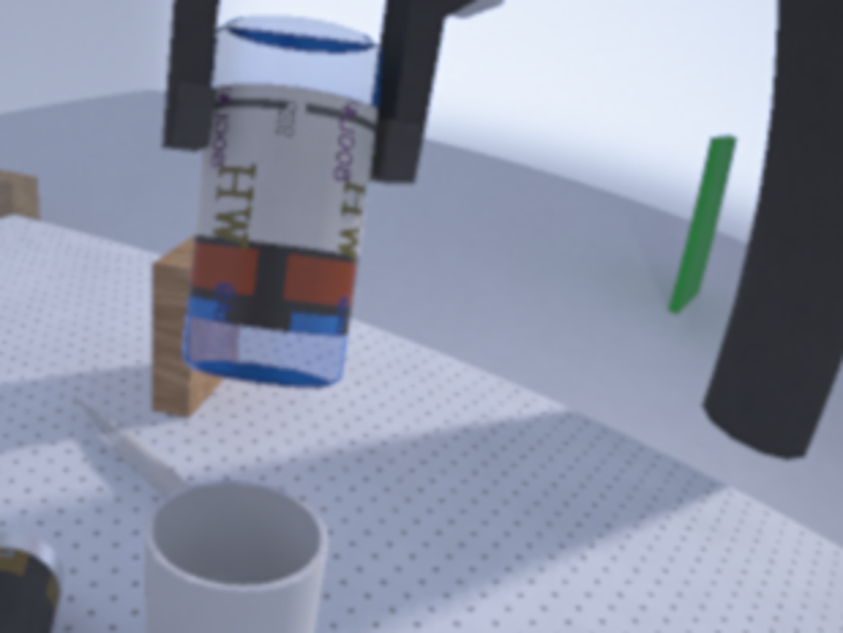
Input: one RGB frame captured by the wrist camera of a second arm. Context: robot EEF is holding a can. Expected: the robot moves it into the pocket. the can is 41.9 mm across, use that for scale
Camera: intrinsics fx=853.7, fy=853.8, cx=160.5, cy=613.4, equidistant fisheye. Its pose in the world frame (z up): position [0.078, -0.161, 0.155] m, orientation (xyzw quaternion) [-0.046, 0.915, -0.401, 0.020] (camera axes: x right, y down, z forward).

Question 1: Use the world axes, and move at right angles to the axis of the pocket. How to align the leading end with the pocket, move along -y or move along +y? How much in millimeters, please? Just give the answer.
21 mm +y
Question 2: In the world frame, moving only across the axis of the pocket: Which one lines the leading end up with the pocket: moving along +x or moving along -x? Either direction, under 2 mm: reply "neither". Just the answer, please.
+x
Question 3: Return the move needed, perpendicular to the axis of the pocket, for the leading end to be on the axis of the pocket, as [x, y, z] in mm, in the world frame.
[4.0, 20.7, 0.0]
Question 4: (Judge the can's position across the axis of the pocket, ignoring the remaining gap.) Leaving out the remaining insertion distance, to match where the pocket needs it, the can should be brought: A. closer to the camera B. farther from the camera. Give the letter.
A
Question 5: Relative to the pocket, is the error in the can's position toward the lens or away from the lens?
Away from the lens
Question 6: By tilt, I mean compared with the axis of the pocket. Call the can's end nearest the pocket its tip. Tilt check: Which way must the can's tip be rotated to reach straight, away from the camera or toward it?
The tip must be rotated 17.8° away from the camera.
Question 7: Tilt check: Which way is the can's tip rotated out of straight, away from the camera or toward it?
The tip is rotated 17.8° toward the camera.
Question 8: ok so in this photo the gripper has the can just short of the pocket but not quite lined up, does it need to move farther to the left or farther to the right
farther to the left
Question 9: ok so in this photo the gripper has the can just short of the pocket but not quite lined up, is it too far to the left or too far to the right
too far to the right
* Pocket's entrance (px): (236, 530)
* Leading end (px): (261, 373)
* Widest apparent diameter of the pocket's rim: 169 px
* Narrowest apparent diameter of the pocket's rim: 102 px
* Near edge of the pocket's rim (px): (231, 585)
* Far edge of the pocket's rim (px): (240, 483)
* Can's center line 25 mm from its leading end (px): (272, 278)
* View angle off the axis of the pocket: 53.2 deg
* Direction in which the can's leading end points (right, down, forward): [-0.09, 0.90, 0.43]
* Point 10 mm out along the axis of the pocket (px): (238, 499)
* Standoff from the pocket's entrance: 36 mm
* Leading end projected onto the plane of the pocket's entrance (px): (252, 487)
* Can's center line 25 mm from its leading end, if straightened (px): (267, 284)
